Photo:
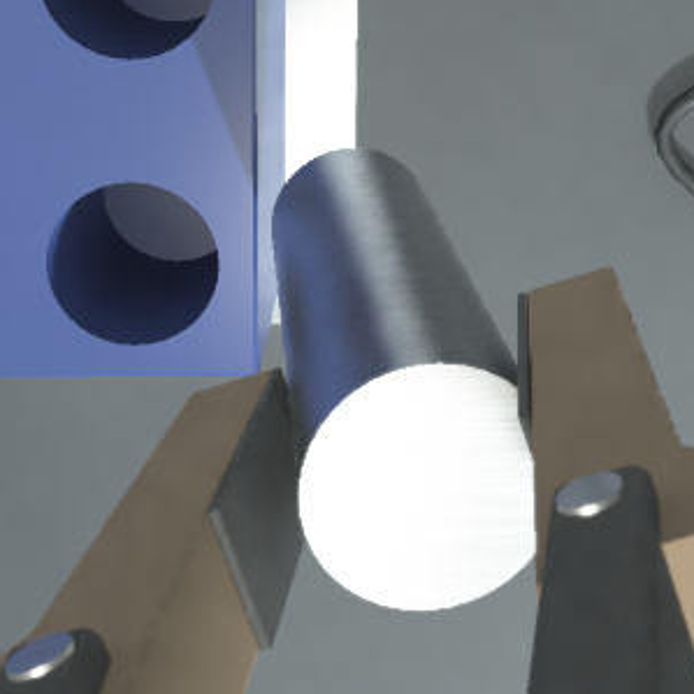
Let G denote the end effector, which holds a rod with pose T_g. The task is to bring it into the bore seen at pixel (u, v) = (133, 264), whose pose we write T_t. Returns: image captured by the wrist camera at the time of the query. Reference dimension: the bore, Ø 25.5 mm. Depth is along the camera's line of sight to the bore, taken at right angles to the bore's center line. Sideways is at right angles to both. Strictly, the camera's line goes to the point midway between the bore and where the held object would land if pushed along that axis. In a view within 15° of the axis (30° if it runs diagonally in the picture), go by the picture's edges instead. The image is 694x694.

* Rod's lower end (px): (351, 224)
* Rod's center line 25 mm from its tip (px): (367, 275)
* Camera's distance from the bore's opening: 22.4 cm
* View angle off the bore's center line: 19°
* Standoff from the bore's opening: 0.0014 m
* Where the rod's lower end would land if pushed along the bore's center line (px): (352, 222)
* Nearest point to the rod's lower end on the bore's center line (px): (131, 267)

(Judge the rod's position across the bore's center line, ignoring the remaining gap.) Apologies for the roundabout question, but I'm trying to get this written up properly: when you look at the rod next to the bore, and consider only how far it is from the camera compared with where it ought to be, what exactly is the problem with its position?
It's too close to the camera

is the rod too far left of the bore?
no

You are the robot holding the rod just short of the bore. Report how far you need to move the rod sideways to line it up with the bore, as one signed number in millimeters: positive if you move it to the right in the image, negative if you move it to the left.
-28.7 mm

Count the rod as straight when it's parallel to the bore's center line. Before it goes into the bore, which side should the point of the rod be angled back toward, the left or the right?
It should be angled back toward the right.
